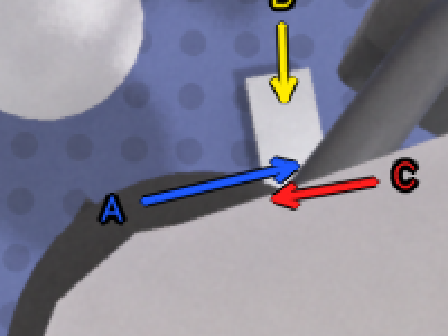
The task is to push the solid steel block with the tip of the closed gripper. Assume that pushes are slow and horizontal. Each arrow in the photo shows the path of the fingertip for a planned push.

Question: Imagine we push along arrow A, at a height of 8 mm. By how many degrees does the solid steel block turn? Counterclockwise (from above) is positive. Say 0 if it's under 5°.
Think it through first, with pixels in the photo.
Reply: The push goes from (144, 201) to (294, 166).
In the photo, it goes mostly right.
The center of mass is at (287, 135).
The push's line passes below the center of mass.
Pushing right, below the center of mass, turns it counterclockwise.
Answer: 49
